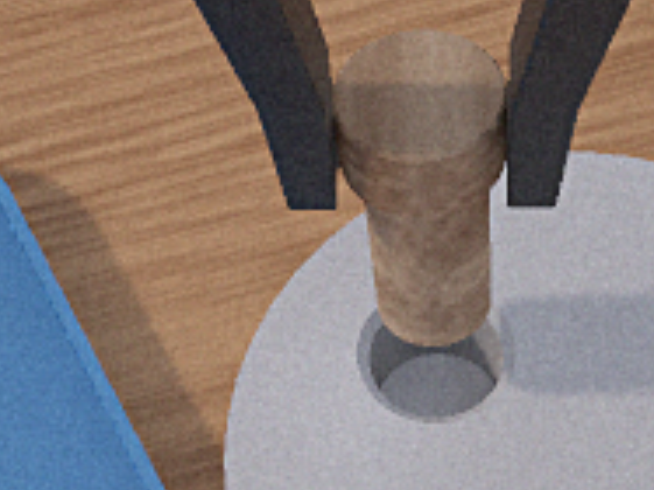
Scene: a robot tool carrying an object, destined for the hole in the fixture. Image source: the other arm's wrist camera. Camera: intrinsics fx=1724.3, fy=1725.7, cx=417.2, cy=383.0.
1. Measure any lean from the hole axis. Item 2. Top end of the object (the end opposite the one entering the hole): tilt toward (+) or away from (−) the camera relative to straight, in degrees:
-5°

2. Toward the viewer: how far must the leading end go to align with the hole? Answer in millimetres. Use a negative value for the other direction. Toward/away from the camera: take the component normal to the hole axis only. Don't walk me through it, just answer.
1.9

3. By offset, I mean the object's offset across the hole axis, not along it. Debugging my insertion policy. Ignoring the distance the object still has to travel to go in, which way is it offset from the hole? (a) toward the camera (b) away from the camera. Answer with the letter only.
b

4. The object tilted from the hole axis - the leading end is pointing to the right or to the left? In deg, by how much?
1° right
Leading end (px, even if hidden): (434,305)
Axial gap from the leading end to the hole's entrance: 12.5 mm
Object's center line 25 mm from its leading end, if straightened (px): (432,223)
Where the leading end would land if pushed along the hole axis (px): (436,342)
